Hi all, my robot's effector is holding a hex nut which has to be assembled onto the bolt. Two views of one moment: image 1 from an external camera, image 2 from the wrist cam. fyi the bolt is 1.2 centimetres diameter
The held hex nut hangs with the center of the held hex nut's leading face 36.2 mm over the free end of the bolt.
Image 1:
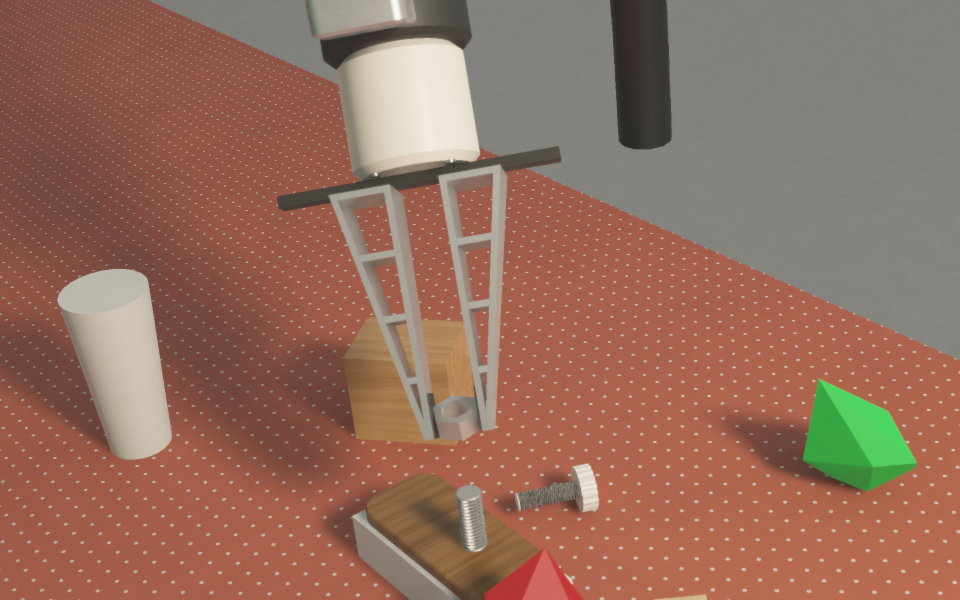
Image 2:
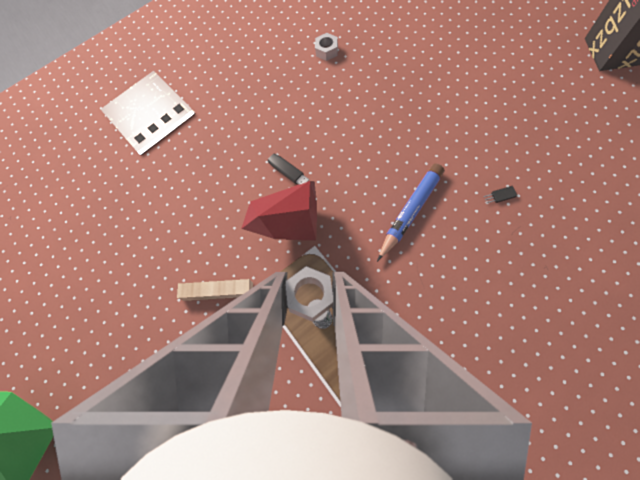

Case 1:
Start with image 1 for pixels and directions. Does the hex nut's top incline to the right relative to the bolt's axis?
No
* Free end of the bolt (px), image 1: [468, 492]
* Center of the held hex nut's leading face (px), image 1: [459, 427]
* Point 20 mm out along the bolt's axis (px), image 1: [464, 457]
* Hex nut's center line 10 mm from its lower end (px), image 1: [455, 409]
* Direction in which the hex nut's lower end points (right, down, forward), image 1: [0.19, 0.84, 0.51]
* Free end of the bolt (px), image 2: [317, 310]
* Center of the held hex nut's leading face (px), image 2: [309, 297]
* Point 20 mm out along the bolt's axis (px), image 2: [313, 302]
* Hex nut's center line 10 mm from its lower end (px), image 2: [309, 291]
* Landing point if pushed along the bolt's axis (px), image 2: [318, 311]
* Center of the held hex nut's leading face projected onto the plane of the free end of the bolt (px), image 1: [467, 491]
